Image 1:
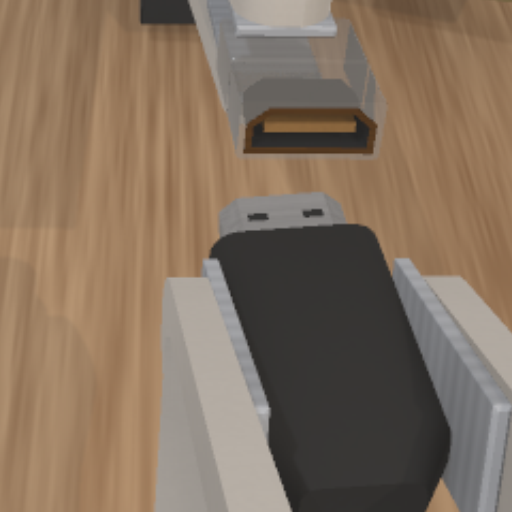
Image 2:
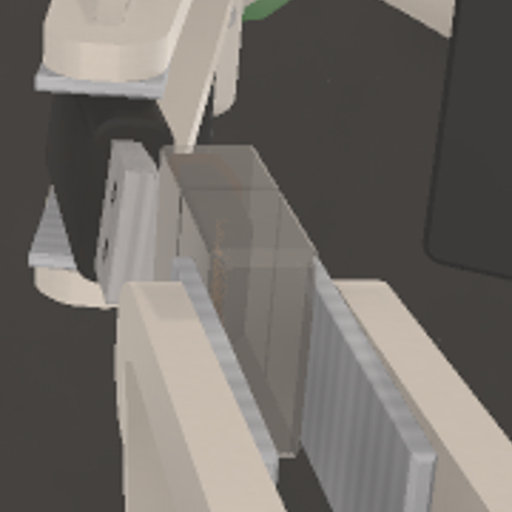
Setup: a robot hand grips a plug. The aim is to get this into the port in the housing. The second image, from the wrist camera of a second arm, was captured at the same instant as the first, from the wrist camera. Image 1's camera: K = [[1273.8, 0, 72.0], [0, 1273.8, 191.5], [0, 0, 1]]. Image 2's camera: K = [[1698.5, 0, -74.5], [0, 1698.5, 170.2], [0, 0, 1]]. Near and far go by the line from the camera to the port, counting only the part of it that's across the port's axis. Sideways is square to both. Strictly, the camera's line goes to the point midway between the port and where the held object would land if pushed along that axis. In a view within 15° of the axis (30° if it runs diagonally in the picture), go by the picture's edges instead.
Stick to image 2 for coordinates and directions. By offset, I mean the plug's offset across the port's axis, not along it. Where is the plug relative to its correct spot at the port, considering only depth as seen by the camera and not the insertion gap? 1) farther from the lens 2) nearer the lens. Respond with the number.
1
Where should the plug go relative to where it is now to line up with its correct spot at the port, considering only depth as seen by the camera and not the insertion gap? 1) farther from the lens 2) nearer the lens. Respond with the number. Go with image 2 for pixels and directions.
2
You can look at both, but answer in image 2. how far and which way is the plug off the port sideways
5 mm left
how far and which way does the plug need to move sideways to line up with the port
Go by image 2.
5 mm right
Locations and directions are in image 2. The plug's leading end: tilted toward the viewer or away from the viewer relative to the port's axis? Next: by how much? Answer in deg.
Away, 1°
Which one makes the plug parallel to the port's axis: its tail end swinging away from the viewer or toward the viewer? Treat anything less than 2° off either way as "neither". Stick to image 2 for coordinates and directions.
neither
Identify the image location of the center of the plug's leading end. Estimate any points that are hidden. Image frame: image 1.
[278, 209]
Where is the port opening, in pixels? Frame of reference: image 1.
[311, 130]
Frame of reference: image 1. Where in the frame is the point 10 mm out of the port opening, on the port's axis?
[325, 175]
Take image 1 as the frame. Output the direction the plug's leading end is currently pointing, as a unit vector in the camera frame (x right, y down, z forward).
[-0.03, -0.56, 0.83]
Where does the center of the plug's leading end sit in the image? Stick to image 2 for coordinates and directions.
[139, 241]
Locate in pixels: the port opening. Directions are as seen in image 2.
[201, 238]
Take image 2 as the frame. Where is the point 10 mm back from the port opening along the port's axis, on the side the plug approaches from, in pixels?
[182, 197]
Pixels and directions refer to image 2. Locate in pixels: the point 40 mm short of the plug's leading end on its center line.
[86, 104]
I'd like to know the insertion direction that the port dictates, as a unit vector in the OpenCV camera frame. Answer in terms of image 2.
[0.03, 0.35, -0.94]
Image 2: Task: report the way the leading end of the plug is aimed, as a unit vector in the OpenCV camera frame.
[0.04, 0.37, -0.93]
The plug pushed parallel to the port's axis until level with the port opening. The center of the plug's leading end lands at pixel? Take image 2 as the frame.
[158, 293]
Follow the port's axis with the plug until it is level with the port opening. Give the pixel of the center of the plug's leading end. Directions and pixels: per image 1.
[264, 154]
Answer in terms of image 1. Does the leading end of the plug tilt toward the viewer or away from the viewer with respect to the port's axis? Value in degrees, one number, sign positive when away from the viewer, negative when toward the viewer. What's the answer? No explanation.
-1
